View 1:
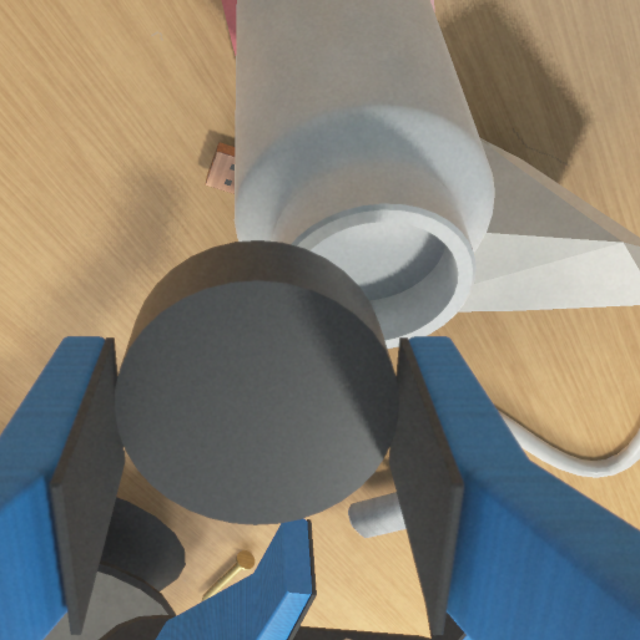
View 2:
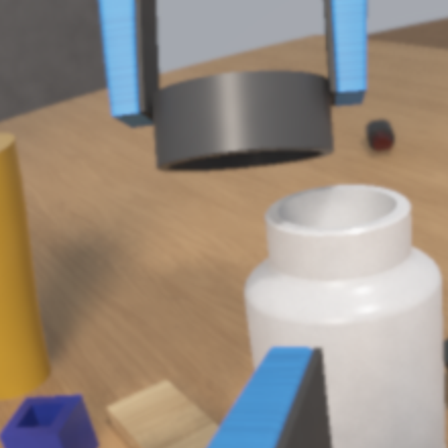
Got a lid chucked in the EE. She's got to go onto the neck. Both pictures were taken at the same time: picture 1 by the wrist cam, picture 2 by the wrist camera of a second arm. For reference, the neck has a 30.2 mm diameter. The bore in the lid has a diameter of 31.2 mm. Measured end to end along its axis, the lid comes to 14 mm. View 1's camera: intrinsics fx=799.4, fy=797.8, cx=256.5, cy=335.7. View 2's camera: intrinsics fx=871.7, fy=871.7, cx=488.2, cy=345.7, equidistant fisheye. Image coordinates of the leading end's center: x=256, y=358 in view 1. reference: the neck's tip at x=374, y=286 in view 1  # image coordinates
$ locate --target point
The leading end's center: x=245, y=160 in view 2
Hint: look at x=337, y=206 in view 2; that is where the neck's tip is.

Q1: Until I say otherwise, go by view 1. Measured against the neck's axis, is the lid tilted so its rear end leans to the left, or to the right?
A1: Right

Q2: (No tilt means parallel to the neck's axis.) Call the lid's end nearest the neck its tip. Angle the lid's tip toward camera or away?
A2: toward

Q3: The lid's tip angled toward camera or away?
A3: away

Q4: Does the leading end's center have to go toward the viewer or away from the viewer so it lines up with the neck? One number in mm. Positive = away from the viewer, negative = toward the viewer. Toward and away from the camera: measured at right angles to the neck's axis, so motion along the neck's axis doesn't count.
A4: -0.3

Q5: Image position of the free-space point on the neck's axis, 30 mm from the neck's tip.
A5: x=401, y=452

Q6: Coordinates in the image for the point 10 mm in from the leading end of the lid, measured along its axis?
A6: x=256, y=394

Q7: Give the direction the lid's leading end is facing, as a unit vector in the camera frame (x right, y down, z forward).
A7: [0.00, -0.44, 0.90]

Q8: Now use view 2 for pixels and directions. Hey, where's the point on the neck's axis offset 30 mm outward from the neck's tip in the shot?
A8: x=329, y=62

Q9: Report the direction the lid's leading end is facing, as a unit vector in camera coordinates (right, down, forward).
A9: [0.08, 0.99, 0.14]

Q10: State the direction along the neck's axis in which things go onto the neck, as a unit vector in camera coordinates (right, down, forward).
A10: [-0.01, 0.88, 0.47]

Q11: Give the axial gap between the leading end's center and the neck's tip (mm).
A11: 12.1 mm

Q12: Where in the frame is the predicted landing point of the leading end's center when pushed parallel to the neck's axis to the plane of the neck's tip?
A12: x=251, y=218

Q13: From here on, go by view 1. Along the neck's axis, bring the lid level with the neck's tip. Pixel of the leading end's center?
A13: x=255, y=299

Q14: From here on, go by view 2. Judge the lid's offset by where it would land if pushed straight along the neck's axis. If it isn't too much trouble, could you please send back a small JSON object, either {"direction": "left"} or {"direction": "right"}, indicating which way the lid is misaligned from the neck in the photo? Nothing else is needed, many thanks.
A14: {"direction": "left"}

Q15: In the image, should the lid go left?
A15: No
